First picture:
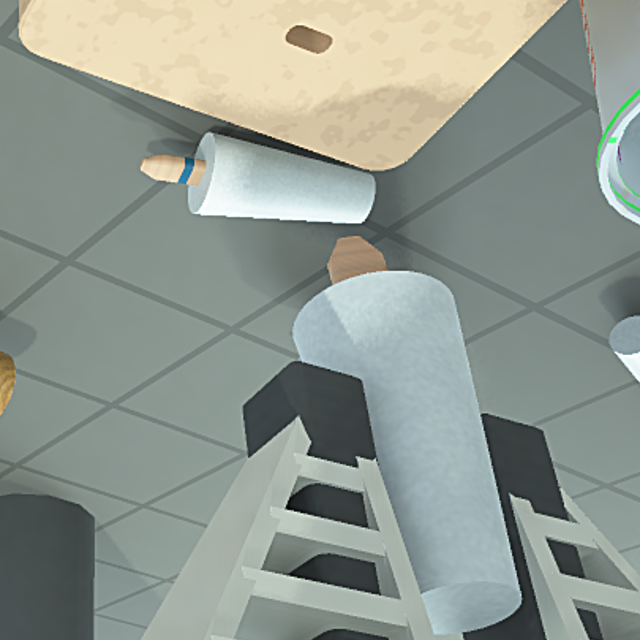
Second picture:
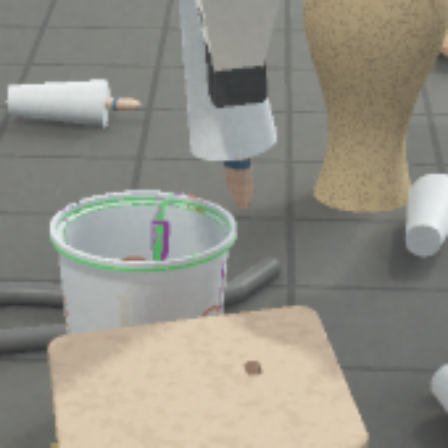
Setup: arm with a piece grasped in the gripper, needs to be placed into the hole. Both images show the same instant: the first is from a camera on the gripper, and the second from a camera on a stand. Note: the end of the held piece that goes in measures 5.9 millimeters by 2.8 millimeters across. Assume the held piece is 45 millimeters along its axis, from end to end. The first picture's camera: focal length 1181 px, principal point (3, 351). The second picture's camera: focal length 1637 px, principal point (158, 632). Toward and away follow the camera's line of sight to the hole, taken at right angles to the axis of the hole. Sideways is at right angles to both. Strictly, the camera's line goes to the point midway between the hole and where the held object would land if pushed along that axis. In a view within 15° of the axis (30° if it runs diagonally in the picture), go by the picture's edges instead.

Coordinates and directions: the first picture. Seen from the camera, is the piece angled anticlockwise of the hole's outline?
Yes

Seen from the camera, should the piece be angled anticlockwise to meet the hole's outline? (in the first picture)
No

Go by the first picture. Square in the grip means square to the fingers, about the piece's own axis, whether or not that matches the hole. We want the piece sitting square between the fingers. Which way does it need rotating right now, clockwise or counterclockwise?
It needs rotating clockwise, by 32°.

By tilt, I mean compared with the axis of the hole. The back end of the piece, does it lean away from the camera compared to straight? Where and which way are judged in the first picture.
No

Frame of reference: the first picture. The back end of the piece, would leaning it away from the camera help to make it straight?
Yes

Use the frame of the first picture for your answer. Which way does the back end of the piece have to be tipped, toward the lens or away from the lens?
Away from the lens

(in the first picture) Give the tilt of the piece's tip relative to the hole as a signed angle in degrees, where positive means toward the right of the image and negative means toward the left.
-4°
